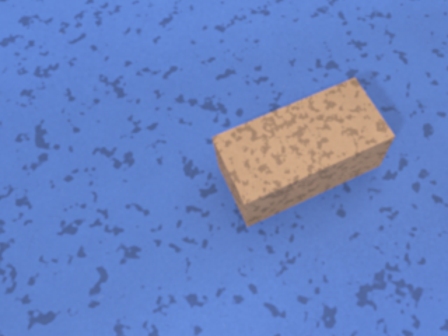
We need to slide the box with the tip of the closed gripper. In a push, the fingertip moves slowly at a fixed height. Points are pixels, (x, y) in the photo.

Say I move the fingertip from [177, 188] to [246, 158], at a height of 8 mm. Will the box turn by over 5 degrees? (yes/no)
yes
